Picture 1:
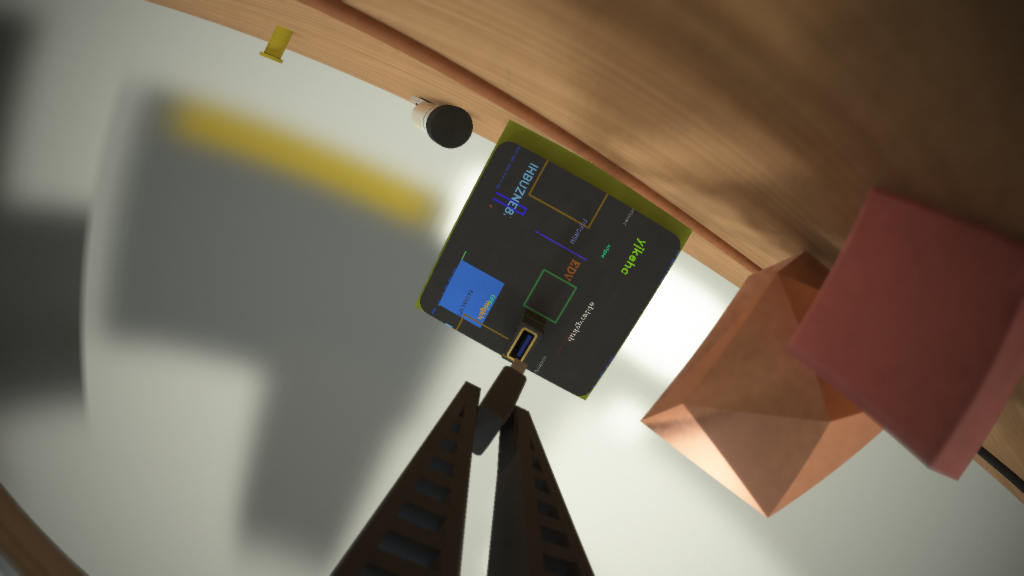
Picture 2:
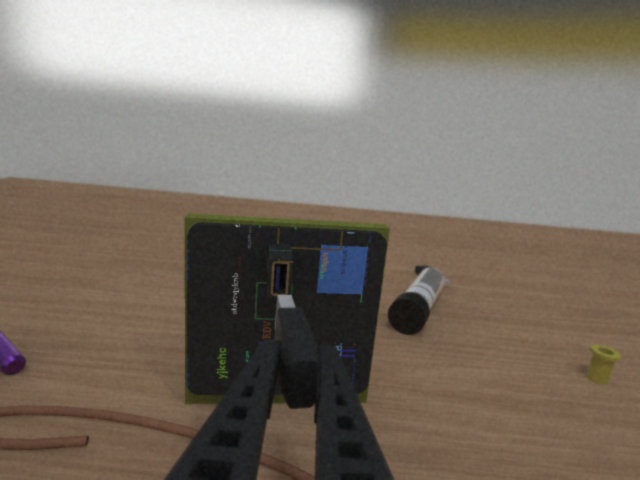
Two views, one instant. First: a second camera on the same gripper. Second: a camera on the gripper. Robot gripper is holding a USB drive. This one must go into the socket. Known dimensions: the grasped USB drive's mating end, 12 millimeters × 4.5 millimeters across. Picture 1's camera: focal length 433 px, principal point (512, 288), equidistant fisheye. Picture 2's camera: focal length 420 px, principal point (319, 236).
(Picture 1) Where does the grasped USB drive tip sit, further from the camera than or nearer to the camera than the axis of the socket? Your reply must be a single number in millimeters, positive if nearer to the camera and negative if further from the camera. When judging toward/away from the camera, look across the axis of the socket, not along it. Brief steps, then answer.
Picture 1: tip at (512, 375), socket at (521, 345)
Picture 2: tip at (282, 311), socket at (280, 278)
Let g be the gap along the axis, d the offset away from picture 1's camera, and s the offset to the right in picture 1
s ≈ 0.0 mm
In picture 1 it looks 10.0 mm out along the axis: 0.36 g + 0.93 d = 10.0
In picture 2 it looks 10.5 mm out along the axis: 0.37 g - 0.92 d + 0.08 s = 10.5
Solving: g = 28.1 mm, d = -0.1 mm
Answer: 0.1
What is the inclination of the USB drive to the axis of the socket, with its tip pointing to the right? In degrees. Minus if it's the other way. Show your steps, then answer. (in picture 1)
Tip at (512, 375)
30 mm back along its center line: (489, 417)
If it were straight, that would be at (497, 423)
The difference has a component of 10.0 px to the left
At about 3.96 px/mm, that's 10.0 / 3.96 = 2.5 mm
Its back end leans asin(2.5 / 30) = 5° that way, so its tip points to the right
Answer: 5
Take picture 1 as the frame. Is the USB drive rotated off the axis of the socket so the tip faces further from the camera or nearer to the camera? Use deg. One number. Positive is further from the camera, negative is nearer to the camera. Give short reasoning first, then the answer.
If it were straight, the USB drive would be seen about 25° from end-on
It's seen about 24° from end-on
Its back end leans 25 - 24 = 1° nearer to the camera, so its tip points further from the camera
Answer: 1
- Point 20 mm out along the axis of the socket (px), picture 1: (515, 366)
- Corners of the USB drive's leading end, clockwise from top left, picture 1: (515, 357), (528, 364), (509, 393), (497, 386)
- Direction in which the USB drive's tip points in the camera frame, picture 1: [0.20, -0.17, 0.97]
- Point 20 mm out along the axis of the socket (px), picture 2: (282, 301)
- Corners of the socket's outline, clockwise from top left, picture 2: (274, 263), (287, 263), (285, 293), (272, 293)
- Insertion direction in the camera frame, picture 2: [-0.12, -0.28, 0.95]
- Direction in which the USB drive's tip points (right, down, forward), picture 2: [-0.21, -0.29, 0.94]
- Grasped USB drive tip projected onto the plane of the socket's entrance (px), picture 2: (280, 278)
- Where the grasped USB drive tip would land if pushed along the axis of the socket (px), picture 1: (521, 345)
